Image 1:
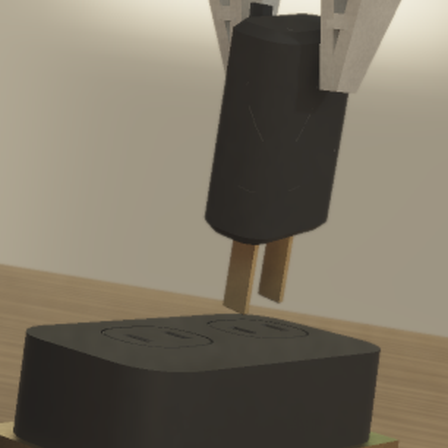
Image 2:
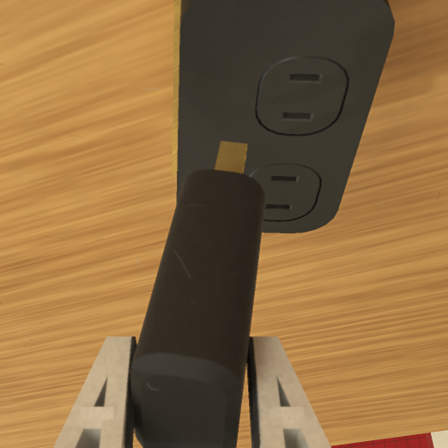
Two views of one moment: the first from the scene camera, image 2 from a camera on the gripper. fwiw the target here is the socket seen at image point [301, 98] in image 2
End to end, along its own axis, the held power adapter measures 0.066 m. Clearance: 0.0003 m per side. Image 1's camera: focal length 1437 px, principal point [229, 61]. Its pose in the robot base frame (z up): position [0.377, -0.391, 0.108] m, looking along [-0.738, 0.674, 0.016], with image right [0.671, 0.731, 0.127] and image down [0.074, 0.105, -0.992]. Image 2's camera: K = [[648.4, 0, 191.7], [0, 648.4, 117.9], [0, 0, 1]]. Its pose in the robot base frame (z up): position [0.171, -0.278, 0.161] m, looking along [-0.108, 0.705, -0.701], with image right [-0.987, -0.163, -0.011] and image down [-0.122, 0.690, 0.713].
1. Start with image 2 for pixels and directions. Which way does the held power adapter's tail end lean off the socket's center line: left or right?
left
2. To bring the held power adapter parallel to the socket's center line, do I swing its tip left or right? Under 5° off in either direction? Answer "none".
left
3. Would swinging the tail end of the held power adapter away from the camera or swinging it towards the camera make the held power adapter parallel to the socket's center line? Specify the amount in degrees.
away, 11°
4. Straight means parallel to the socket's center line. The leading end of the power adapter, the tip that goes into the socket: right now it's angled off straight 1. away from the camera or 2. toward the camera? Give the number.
1
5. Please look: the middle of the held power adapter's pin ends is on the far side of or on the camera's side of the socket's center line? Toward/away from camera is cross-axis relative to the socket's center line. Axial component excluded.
far side
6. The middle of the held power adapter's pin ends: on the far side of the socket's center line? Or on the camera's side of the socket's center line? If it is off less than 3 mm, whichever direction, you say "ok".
far side
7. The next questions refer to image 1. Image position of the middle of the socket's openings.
[157, 336]
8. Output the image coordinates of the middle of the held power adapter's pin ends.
[252, 304]
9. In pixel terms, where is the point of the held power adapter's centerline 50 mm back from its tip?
[286, 94]
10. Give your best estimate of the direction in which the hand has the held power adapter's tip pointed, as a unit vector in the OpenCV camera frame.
[-0.15, 0.97, 0.22]
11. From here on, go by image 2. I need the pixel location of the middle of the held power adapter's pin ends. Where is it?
[232, 164]
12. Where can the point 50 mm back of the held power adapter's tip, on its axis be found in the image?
[199, 339]
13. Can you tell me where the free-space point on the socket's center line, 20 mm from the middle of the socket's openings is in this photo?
[310, 162]
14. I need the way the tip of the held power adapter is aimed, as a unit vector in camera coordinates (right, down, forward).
[0.17, -0.57, 0.80]
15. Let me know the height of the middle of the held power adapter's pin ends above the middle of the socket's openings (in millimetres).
9.9 mm
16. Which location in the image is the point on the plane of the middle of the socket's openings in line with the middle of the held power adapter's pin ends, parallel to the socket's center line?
[231, 134]
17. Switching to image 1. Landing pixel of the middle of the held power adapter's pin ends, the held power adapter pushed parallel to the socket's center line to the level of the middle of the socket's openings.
[247, 347]
